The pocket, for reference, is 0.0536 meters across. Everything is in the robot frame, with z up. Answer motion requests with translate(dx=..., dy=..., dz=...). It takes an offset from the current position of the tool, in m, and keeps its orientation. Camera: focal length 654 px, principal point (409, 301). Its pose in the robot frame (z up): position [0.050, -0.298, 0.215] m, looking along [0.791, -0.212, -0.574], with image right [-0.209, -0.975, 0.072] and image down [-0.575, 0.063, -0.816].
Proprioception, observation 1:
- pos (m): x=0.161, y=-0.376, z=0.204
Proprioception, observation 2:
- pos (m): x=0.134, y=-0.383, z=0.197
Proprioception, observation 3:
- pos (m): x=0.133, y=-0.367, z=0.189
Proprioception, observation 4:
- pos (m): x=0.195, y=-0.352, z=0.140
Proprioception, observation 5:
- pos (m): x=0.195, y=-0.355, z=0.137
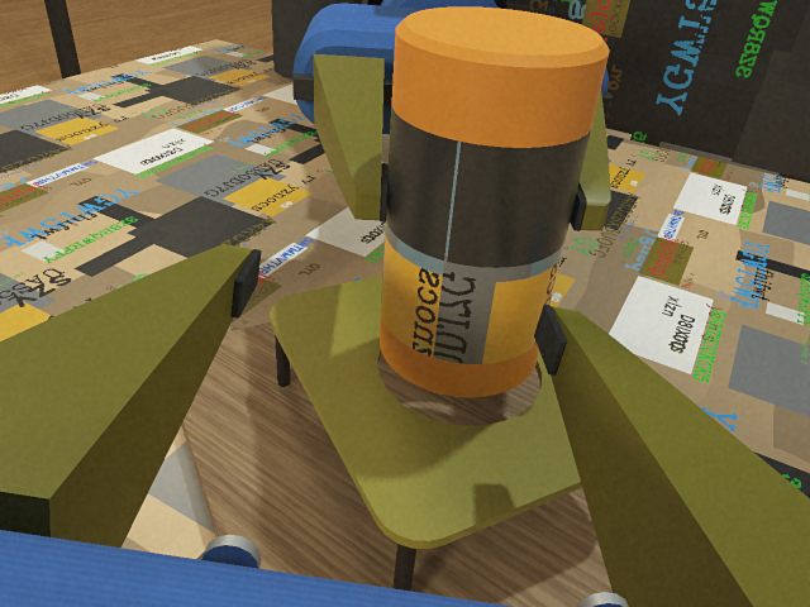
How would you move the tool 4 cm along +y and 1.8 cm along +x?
translate(dx=0.018, dy=0.040, dz=0.000)
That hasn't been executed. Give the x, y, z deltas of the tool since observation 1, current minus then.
x=0.034, y=0.021, z=-0.067
